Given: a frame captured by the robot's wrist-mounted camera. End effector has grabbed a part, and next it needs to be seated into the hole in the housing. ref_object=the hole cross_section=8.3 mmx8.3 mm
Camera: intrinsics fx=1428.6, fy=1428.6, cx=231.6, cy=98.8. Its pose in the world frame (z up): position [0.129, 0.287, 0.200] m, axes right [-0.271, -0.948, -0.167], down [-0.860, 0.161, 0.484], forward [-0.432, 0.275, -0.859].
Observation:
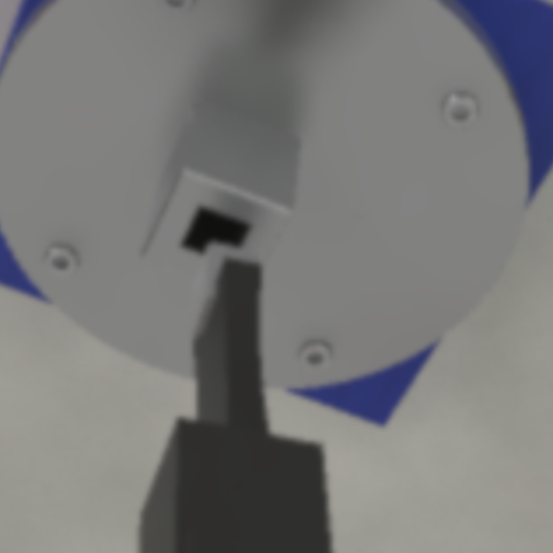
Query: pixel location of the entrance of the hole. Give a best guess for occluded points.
(215, 235)
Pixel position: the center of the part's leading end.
(225, 260)
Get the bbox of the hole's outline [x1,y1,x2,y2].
[178, 203, 253, 266]
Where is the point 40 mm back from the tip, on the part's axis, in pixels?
(229, 483)
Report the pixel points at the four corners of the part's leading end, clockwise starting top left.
(213, 243), (249, 250), (238, 278), (202, 270)
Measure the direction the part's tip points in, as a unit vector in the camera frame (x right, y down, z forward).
[-0.02, -0.57, 0.82]
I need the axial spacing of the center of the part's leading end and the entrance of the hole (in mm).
4.0 mm
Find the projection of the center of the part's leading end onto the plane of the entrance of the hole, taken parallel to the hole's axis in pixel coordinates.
(228, 244)
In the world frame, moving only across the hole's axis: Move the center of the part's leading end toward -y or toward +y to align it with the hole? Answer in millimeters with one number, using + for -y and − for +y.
-1.4
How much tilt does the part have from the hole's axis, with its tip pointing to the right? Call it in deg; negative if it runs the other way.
-7
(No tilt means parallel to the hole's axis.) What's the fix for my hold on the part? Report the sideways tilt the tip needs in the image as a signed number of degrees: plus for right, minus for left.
7°
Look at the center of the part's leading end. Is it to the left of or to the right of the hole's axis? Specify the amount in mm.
Right, 2.0 mm
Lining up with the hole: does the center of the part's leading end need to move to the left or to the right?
Left
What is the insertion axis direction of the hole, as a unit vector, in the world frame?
[0.05, 0.06, -1.00]
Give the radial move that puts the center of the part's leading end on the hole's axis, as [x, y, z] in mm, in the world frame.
[1.8, 1.4, 0.2]
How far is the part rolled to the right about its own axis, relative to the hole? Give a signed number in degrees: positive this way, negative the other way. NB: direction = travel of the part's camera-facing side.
-6
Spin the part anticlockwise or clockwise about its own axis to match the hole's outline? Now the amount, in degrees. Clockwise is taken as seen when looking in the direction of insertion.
Clockwise, 6°
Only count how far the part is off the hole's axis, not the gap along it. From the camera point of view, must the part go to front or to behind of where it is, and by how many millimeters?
To front, 1.1 mm
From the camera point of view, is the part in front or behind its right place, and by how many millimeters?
Behind, 1.1 mm
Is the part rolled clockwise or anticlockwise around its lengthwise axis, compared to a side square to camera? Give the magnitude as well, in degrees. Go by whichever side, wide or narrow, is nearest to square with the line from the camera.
Clockwise, 17°
